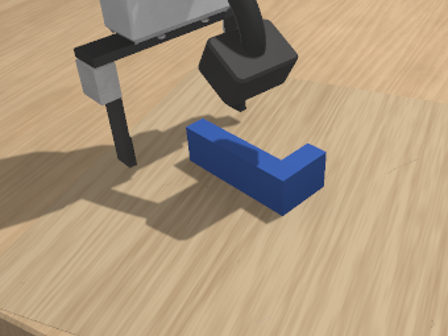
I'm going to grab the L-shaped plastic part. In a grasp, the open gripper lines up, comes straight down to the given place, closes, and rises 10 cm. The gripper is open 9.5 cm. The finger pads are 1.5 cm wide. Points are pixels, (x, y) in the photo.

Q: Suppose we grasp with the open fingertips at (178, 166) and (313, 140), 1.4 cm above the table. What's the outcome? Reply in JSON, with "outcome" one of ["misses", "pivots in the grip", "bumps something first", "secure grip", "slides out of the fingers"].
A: {"outcome": "secure grip"}
